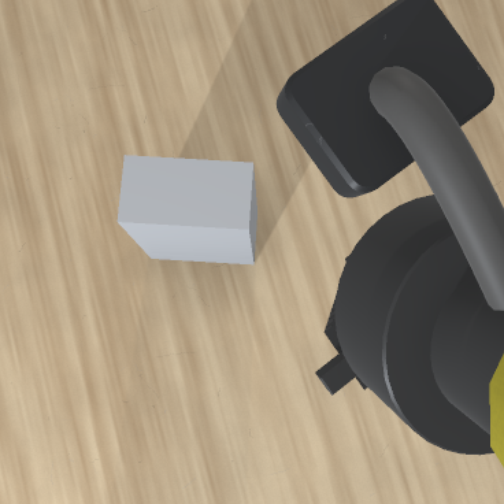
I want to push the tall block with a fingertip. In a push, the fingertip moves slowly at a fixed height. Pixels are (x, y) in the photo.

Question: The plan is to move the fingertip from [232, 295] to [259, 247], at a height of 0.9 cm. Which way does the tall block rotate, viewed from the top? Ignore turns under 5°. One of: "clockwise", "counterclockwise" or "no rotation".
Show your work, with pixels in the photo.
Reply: In the photo, it goes mostly up.
The center of mass is at [196, 216]. Projected to the push's height, it's at [203, 232].
The push's line passes right of the center of mass.
Pushing up, right of the center of mass, turns it counterclockwise.
Answer: counterclockwise
